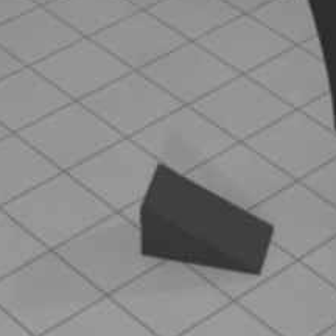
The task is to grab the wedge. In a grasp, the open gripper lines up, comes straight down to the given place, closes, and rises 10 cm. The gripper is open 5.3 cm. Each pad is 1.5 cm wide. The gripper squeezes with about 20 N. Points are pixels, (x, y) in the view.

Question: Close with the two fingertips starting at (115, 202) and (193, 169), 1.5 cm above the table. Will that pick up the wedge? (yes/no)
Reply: no
